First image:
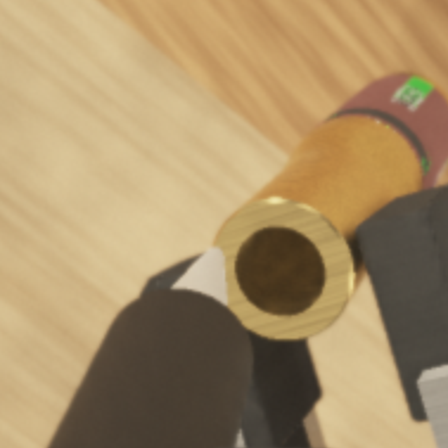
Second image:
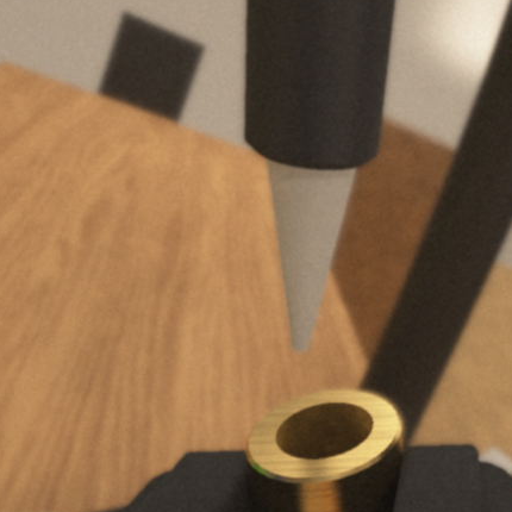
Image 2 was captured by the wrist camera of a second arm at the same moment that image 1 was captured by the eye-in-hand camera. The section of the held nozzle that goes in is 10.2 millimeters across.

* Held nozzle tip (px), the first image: [214, 255]
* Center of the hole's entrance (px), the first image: [280, 271]
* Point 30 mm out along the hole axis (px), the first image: [197, 368]
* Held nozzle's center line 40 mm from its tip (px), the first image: [154, 423]
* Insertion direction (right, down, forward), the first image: [0.20, -0.18, 0.96]
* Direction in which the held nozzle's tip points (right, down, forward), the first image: [-0.01, -0.23, 0.97]
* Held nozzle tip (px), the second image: [300, 347]
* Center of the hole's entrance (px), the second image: [325, 428]
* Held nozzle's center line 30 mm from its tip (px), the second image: [315, 121]
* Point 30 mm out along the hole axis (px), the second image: [301, 195]
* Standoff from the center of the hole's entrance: 0.008 m
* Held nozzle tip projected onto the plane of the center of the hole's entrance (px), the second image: [306, 402]
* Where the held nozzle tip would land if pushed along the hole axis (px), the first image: [236, 234]
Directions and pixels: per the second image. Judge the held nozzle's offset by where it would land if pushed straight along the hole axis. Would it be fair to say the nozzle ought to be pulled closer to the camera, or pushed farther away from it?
pulled
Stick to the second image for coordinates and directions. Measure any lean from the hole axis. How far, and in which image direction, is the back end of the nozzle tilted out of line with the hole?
8.2° to the right
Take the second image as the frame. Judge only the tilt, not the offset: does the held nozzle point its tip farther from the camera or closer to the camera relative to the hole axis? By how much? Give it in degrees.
Farther, 8.9 deg
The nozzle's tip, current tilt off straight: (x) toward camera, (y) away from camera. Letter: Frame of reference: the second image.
y
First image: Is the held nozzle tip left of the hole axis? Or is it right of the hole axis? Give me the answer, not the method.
Left
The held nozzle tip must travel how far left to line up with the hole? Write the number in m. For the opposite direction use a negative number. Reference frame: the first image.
-0.006
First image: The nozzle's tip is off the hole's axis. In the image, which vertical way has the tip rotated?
Up
